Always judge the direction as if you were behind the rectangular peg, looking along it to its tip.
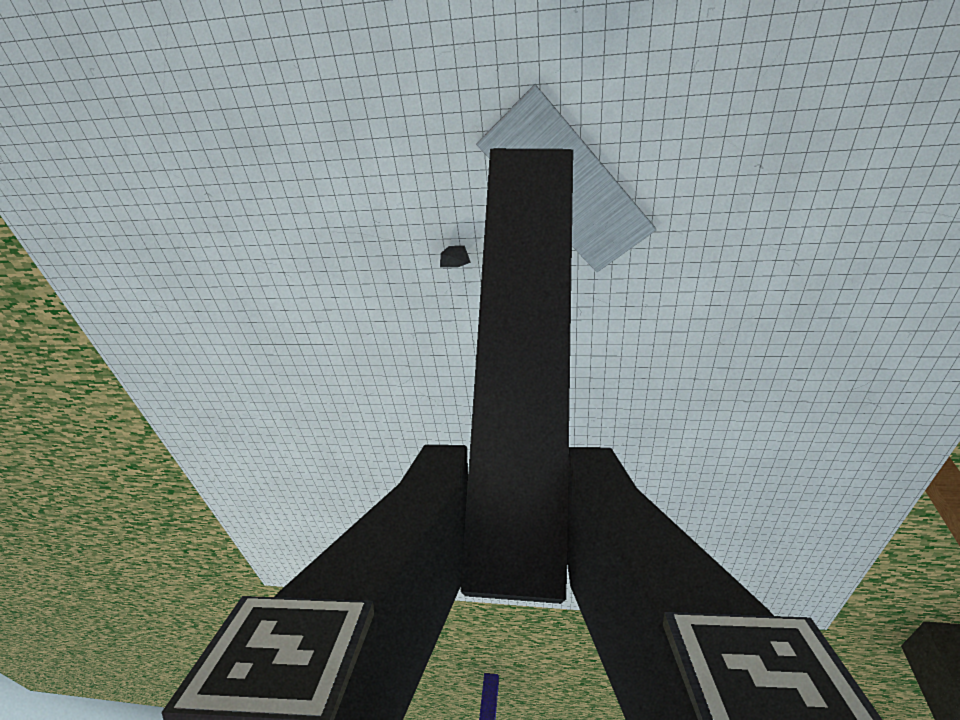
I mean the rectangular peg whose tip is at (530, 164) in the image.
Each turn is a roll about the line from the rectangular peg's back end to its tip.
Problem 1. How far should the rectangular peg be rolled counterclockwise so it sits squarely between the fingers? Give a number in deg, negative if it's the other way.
0
